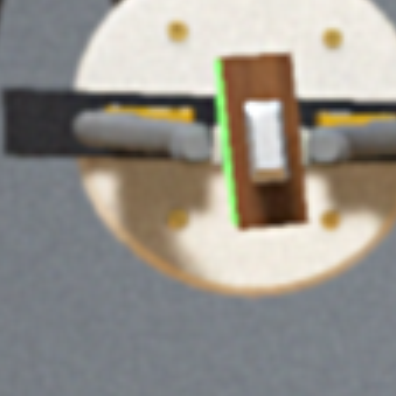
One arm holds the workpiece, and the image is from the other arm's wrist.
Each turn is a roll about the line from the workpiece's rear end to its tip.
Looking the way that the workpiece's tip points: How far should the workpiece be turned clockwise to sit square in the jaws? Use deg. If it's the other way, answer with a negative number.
-6
